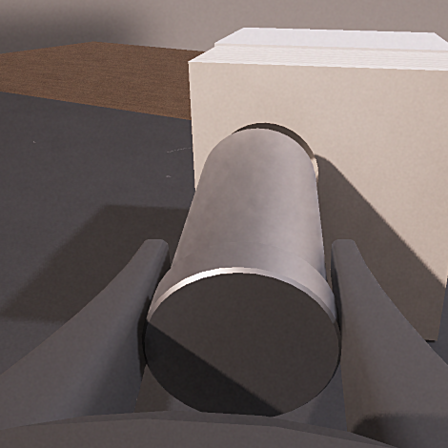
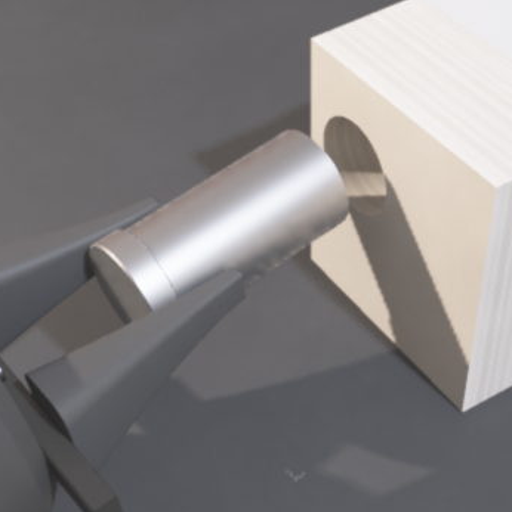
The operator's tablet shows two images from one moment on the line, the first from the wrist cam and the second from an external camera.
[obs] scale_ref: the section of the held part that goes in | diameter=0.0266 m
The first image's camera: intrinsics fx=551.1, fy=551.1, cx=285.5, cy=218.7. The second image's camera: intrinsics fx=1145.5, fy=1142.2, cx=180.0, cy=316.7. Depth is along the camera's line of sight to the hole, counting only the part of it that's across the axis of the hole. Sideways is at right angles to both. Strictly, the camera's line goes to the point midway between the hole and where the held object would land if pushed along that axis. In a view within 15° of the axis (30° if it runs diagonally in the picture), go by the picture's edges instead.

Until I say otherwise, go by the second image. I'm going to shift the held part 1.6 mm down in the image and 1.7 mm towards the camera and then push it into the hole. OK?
No. That move goes the wrong way. Tilt the held part's back end 7.7 degrees up in the image, pivoting on its tip. Shift the held part 1.6 mm down in the image and 1.7 mm away from the camera. Then guide it straight in.
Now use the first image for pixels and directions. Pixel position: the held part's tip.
(258, 182)
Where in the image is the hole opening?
(265, 174)
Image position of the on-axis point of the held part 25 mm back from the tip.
(253, 237)
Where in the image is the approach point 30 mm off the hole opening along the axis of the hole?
(245, 222)
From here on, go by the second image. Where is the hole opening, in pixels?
(353, 166)
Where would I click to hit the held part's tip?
(312, 177)
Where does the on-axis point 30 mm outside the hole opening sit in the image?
(251, 211)
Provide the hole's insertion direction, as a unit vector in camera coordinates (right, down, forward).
[0.87, -0.41, 0.28]
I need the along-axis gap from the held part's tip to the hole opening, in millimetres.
12.3
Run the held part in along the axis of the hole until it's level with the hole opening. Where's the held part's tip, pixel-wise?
(354, 159)
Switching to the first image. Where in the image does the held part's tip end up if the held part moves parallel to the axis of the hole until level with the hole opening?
(266, 165)
